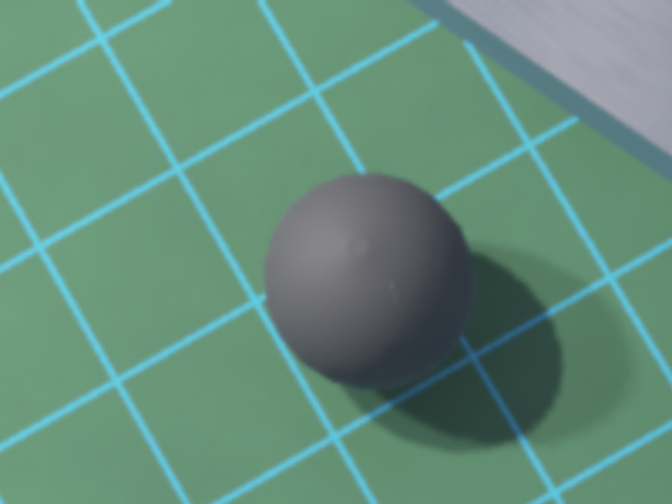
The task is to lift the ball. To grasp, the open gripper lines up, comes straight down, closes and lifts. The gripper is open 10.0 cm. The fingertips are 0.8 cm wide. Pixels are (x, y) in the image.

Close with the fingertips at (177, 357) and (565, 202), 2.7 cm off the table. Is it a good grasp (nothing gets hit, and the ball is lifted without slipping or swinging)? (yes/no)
yes
